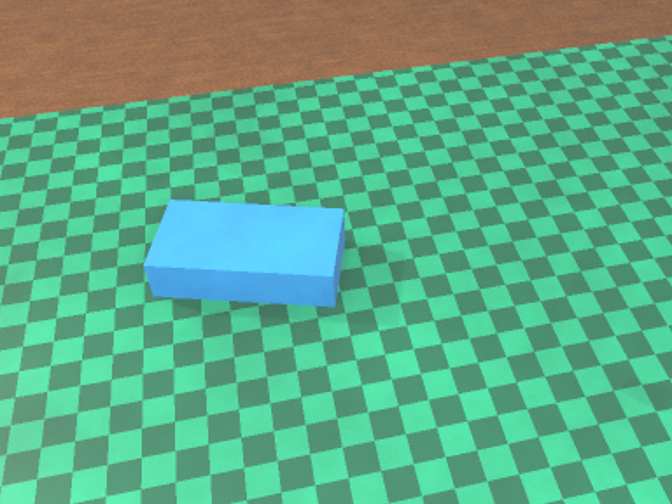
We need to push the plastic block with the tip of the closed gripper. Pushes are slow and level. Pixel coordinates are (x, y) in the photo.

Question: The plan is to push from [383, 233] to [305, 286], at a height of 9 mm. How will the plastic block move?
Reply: It slides, and turns clockwise by about 25° (seen from above).

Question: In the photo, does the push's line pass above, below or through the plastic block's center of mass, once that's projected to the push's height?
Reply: Below it

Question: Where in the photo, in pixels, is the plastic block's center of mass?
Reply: [250, 251]

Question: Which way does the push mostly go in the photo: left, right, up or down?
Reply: left
